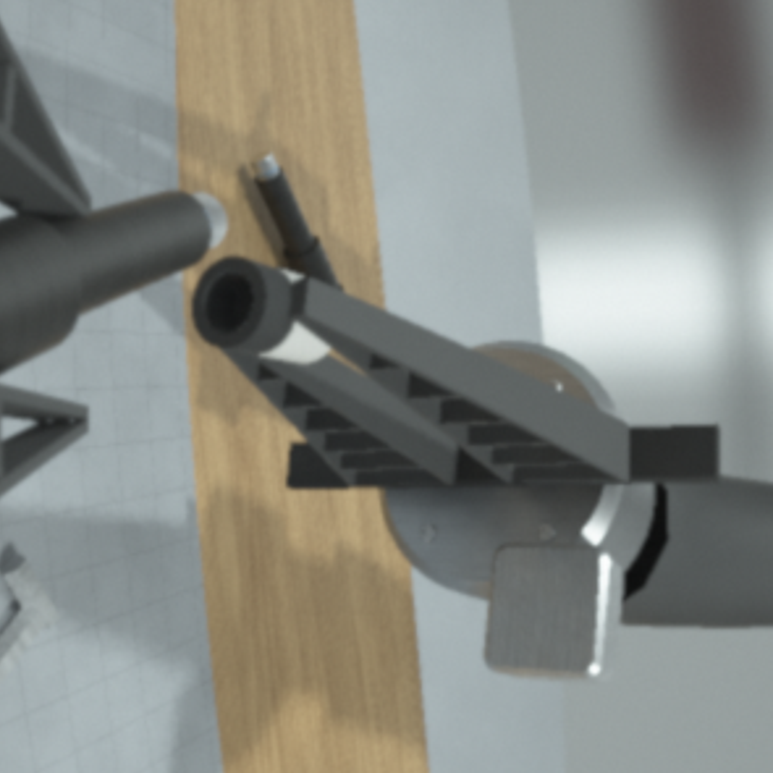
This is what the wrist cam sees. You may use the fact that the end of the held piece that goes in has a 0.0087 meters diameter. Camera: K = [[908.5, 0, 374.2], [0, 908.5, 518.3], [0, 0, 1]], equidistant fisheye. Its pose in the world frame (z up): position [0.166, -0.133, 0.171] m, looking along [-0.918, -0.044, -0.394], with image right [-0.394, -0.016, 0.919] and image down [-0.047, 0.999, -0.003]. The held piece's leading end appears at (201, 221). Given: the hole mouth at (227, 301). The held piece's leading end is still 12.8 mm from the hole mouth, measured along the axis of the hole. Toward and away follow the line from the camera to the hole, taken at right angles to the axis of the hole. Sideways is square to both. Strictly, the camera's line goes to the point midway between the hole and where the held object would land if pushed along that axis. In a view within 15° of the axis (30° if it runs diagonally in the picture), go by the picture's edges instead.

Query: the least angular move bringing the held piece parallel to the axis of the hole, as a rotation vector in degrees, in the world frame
[-3, 8, -23]
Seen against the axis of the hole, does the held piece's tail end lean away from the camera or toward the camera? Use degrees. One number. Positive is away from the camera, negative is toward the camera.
-17
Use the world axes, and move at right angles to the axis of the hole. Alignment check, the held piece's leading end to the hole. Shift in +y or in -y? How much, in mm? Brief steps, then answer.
Move down in the image ≈ 10.8 mm, along [-0.12, 0.92, -0.37]
Move away from the camera ≈ 0.8 mm, along [-0.04, -0.38, -0.92]
y: 10.8 × 0.92 + 0.8 × -0.38 = 9.6 mm
So: +y, 9.6 mm
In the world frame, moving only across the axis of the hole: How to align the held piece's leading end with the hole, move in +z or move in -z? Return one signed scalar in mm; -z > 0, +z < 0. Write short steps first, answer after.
Move down in the image ≈ 10.8 mm, along [-0.12, 0.92, -0.37]
Move away from the camera ≈ 0.8 mm, along [-0.04, -0.38, -0.92]
z: 10.8 × -0.37 + 0.8 × -0.92 = -4.7 mm
So: 4.7
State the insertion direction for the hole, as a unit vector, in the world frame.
[-0.99, -0.09, 0.08]
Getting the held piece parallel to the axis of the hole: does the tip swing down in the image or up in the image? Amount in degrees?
Down, 18°
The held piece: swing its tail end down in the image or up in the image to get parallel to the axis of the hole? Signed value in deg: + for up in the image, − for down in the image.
18
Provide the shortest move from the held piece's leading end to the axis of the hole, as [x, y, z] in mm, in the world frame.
[-1.3, 9.6, -4.8]
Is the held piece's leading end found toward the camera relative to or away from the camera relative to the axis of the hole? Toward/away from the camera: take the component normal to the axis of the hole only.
Toward
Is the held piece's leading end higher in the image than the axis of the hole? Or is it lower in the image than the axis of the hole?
Higher
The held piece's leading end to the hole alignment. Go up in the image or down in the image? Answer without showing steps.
Down
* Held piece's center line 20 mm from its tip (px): (130, 245)
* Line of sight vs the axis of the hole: 38°
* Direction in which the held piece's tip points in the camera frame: [0.30, -0.44, 0.85]
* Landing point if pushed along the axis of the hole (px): (251, 238)
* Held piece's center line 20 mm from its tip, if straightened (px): (107, 189)
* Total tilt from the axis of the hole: 25°
